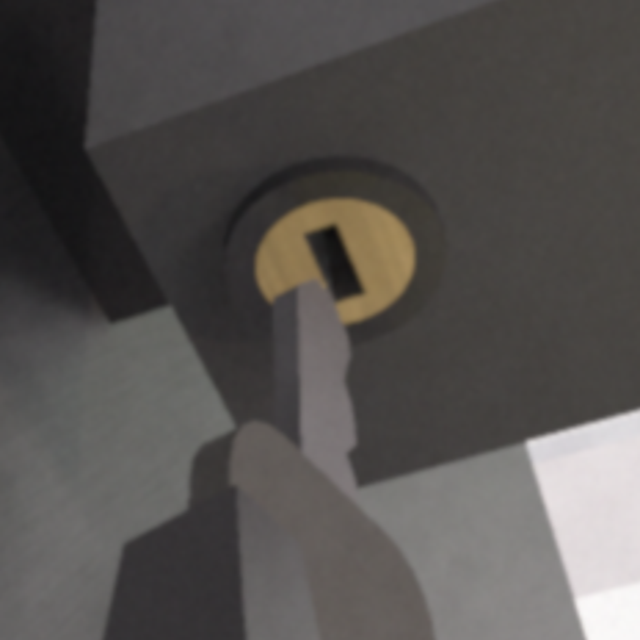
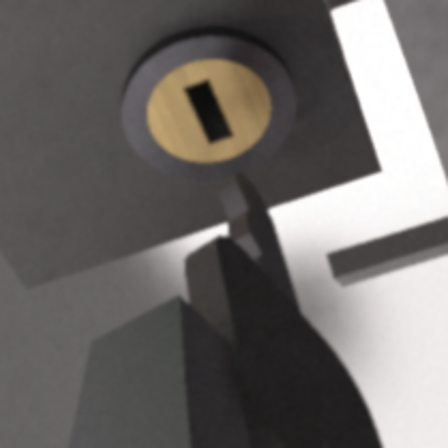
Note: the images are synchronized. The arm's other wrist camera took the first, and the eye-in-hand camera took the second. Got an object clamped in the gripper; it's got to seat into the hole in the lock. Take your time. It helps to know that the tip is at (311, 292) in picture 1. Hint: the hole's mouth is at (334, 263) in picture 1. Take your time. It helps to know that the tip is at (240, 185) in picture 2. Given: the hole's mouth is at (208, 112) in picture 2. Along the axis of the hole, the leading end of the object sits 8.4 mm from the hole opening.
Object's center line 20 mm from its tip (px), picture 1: (318, 488)
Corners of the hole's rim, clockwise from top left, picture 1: (302, 233), (336, 221), (366, 293), (333, 303)
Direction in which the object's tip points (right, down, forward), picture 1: [0.06, -0.73, 0.68]
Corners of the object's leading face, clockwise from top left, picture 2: (225, 183), (242, 172), (254, 186), (237, 197)
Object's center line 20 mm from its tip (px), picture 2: (271, 302)
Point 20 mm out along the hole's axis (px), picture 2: (225, 229)
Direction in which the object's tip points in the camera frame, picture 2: [-0.05, -0.56, 0.83]
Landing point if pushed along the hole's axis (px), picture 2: (232, 139)
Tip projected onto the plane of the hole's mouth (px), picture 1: (304, 229)
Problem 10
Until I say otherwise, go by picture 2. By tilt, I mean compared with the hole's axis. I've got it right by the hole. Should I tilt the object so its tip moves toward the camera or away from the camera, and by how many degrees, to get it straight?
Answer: Tip toward the camera, 4.7°
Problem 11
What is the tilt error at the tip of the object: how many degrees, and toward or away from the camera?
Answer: 4.7° away from the camera
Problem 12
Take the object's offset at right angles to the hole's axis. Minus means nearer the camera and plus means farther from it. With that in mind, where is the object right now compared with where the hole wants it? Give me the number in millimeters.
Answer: +4.1 mm
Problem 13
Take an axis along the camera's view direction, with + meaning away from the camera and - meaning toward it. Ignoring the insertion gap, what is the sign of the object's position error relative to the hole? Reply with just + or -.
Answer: +
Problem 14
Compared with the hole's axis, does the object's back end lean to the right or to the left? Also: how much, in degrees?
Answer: 3.2° right
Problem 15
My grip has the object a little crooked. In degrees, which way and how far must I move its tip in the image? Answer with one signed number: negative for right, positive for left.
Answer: -3.2°
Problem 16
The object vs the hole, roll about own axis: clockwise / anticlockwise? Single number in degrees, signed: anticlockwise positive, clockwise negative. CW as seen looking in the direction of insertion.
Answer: 14.6
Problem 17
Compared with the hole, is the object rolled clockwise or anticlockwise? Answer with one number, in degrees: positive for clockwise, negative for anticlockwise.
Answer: -14.6
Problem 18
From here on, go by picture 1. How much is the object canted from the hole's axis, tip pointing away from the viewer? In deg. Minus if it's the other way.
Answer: -4.7
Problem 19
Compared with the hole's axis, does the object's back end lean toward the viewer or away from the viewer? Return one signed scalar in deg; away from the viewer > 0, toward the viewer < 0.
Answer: 4.7
